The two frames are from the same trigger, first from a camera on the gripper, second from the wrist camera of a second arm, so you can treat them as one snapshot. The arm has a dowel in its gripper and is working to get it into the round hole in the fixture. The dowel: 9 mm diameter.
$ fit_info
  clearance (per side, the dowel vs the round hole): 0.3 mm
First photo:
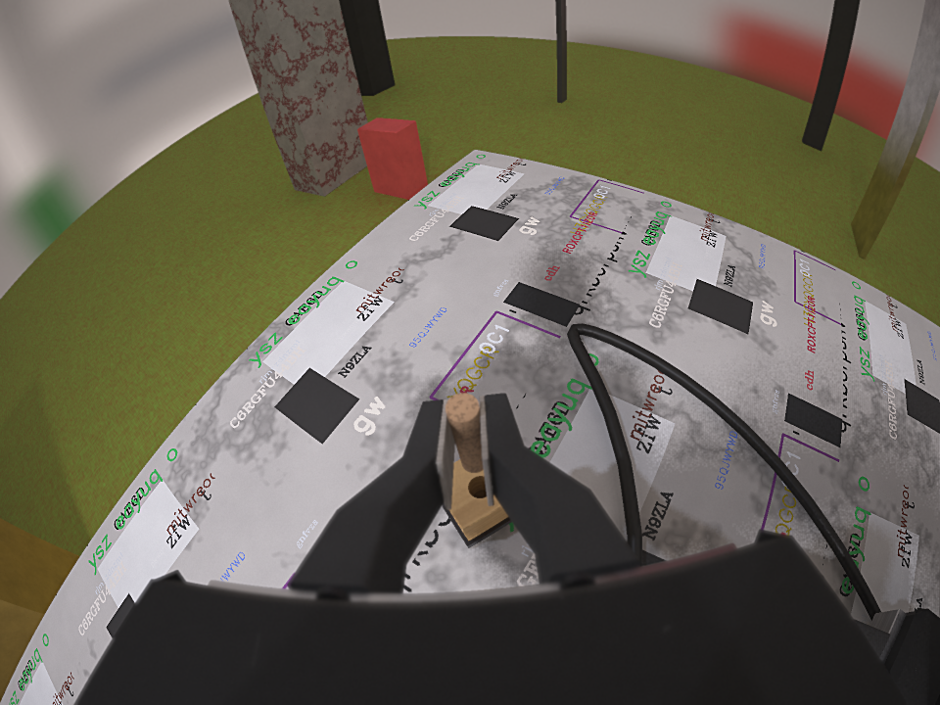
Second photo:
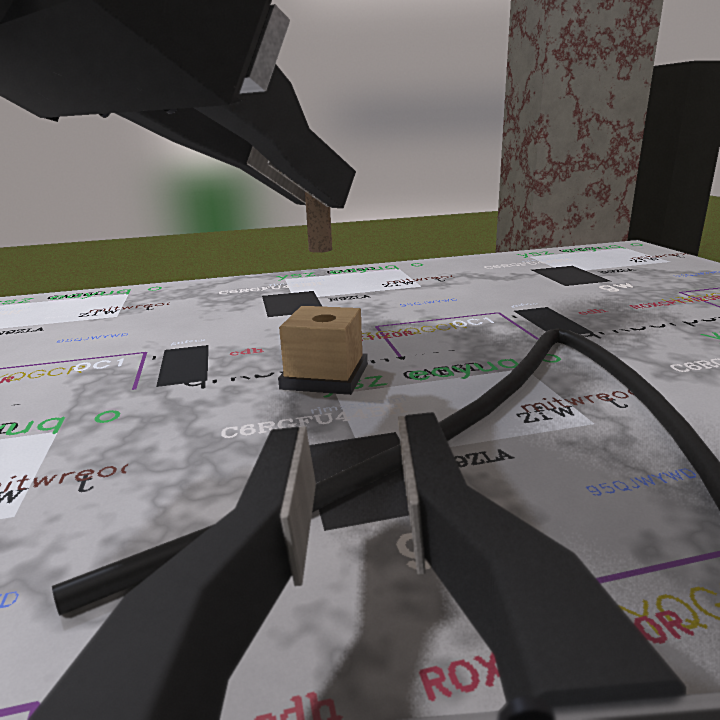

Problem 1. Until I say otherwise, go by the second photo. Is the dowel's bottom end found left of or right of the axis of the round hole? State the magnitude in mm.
0 mm
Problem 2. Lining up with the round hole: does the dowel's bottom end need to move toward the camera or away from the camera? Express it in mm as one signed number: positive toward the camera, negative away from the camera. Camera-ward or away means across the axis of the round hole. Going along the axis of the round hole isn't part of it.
0
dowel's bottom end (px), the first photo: (474, 460)
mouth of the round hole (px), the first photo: (480, 487)
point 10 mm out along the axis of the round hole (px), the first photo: (478, 478)
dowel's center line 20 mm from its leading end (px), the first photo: (468, 435)
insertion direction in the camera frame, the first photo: [0.10, 0.61, 0.79]
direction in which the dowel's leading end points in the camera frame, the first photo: [0.10, 0.61, 0.79]
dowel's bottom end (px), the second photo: (320, 250)
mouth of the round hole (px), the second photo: (324, 318)
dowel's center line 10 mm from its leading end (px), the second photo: (319, 223)
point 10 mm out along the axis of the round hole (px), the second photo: (322, 294)
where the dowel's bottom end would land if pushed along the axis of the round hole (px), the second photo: (324, 318)
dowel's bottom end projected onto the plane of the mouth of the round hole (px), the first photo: (480, 486)
